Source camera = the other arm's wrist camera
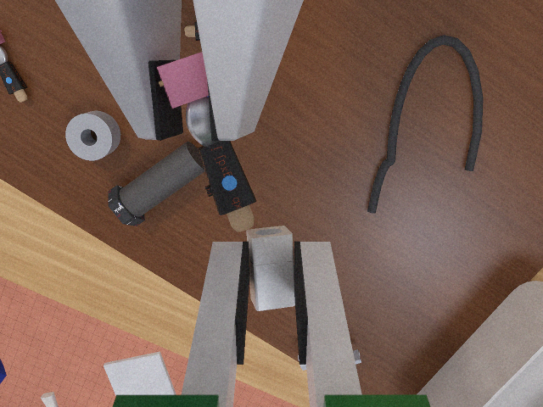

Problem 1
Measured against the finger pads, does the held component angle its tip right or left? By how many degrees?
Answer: 16° right
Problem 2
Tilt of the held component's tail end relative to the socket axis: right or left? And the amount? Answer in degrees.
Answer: 16° left
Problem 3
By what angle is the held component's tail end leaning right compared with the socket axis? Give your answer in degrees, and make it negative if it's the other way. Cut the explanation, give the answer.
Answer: -16
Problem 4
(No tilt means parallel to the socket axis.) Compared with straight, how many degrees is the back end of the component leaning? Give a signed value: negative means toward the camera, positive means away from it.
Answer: -2°
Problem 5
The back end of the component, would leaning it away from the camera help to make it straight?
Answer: Yes
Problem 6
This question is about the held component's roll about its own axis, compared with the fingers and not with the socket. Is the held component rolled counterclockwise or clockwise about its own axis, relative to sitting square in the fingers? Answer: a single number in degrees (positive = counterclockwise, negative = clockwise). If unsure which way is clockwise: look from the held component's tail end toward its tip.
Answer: 33
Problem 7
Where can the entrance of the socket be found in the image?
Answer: [268, 231]
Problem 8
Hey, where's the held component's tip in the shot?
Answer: [245, 228]
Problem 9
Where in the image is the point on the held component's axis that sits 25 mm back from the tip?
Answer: [216, 152]
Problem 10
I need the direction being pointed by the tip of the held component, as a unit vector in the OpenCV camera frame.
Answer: [0.32, 0.91, 0.26]
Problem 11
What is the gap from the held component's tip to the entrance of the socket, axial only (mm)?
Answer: 2
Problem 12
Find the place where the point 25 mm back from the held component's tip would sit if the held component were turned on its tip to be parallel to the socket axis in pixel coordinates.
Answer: [239, 147]
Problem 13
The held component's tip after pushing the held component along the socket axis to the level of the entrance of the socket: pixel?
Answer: [245, 235]
